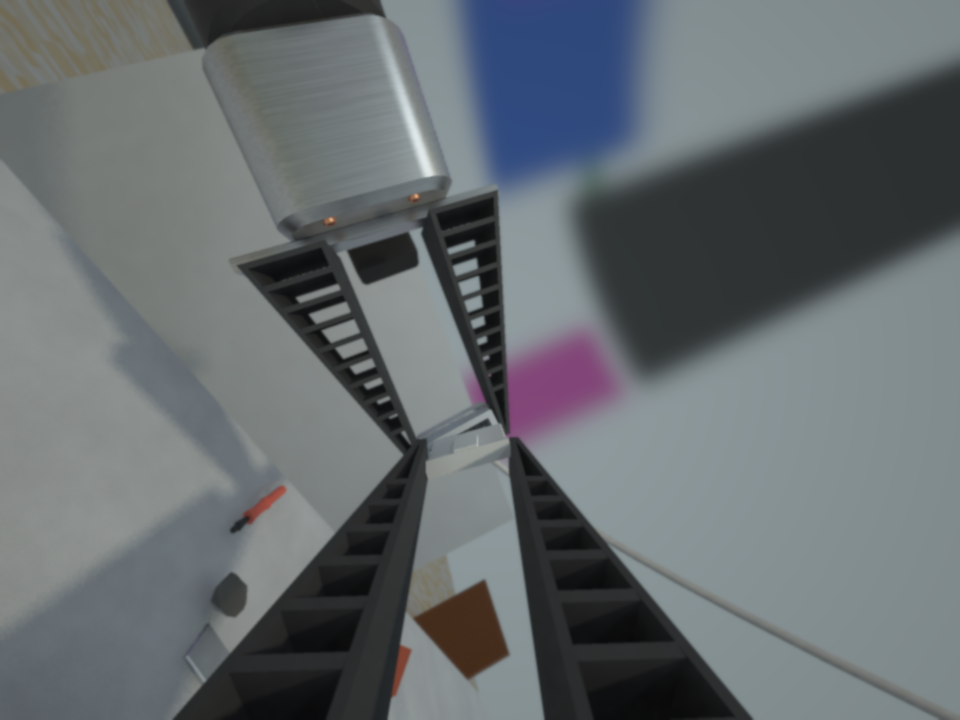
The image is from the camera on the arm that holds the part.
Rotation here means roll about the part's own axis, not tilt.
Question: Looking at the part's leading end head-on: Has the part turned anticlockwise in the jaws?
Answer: no
